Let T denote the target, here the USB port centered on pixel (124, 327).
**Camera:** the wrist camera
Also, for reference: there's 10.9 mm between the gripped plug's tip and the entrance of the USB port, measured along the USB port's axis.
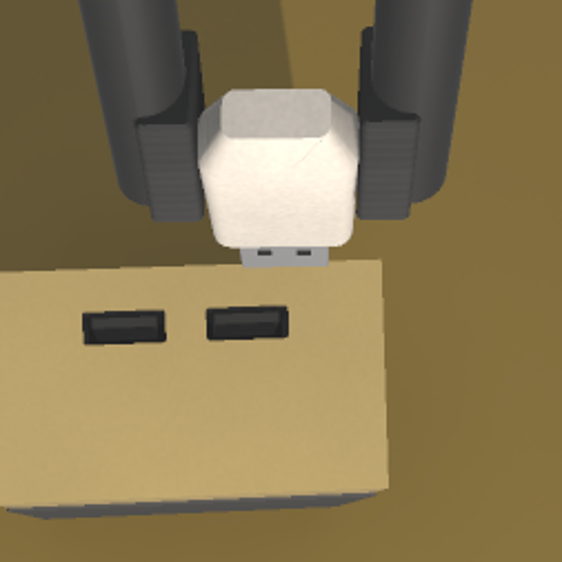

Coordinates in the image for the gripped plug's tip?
(285,251)
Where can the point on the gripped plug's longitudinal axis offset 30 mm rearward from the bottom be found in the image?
(278,154)
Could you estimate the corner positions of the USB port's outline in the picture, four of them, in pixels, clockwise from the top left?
(81,312), (164,309), (166,342), (83,345)
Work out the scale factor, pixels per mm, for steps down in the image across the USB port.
6.9
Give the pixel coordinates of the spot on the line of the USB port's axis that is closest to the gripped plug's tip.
(120,312)
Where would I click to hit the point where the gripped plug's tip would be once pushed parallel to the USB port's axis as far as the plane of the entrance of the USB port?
(279,269)
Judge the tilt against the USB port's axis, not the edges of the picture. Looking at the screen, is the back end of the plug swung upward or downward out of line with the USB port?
upward
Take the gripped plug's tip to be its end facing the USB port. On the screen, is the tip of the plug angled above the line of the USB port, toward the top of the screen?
No
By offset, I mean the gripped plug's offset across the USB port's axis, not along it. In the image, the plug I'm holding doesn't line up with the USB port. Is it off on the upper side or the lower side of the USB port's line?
upper
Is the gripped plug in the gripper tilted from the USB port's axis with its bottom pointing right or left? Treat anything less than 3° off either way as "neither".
right
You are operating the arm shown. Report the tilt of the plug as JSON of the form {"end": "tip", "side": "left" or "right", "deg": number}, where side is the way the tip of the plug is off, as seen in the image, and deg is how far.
{"end": "tip", "side": "right", "deg": 6}
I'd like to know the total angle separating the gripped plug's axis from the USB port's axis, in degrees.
9°
